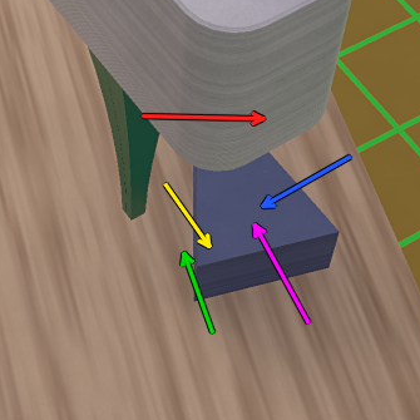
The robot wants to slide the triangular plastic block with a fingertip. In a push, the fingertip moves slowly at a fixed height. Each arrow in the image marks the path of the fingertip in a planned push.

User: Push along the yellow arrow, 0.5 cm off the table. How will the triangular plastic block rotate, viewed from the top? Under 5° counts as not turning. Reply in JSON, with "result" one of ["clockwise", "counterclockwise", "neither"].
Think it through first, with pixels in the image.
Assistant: The push goes from (165, 184) to (209, 246).
In the image, it goes mostly down.
The center of mass is at (240, 204). Projected to the push's height, it's at (238, 215).
The push's line passes left of the center of mass.
Pushing down, left of the center of mass, turns it counterclockwise.
Answer: {"result": "counterclockwise"}
